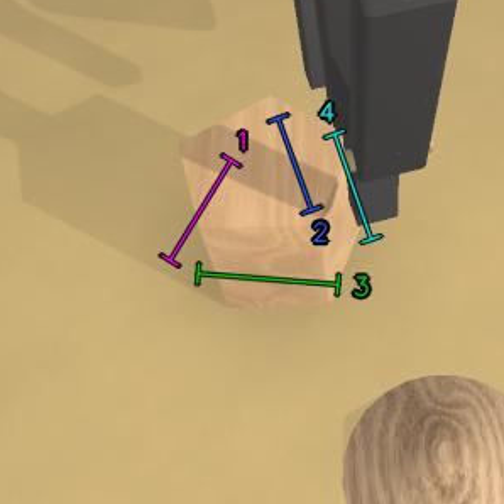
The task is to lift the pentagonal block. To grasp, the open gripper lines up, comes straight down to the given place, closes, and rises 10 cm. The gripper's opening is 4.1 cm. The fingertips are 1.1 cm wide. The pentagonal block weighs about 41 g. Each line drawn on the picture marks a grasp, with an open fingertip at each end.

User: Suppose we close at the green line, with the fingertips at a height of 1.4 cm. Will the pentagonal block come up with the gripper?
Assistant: Yes.
